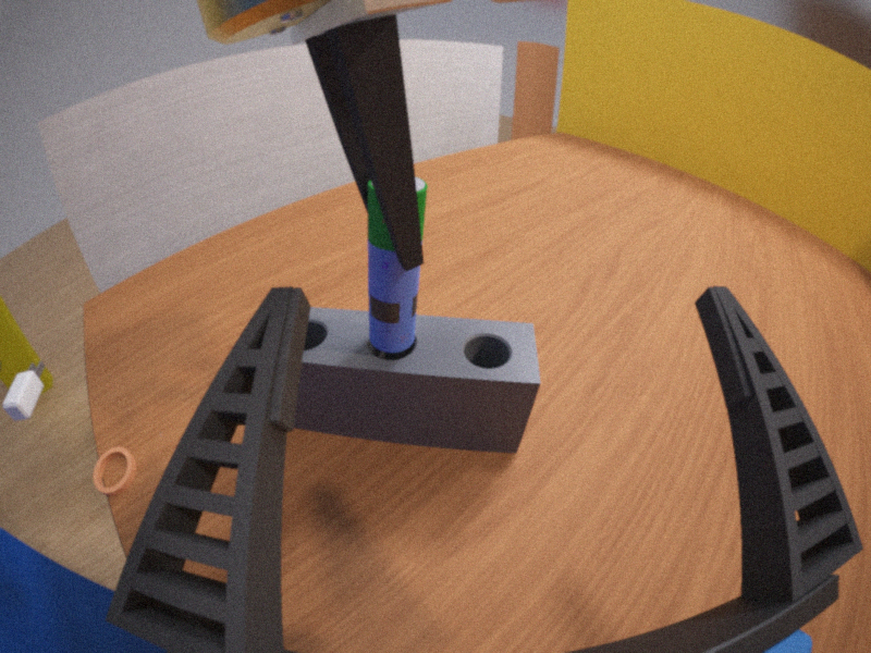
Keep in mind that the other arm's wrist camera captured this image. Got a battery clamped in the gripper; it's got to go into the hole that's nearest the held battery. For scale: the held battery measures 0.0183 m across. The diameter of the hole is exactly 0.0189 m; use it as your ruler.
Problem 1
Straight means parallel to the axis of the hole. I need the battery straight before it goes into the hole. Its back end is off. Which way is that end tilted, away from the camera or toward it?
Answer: Toward the camera.
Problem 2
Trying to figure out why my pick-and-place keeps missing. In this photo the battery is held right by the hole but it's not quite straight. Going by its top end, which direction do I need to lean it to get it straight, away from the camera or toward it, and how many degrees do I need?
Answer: Away from the camera, 2°
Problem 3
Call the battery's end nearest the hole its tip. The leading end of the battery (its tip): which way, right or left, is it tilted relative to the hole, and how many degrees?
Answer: Left, 5°
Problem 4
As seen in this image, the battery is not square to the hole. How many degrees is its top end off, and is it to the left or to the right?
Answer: 5 degrees, to the right
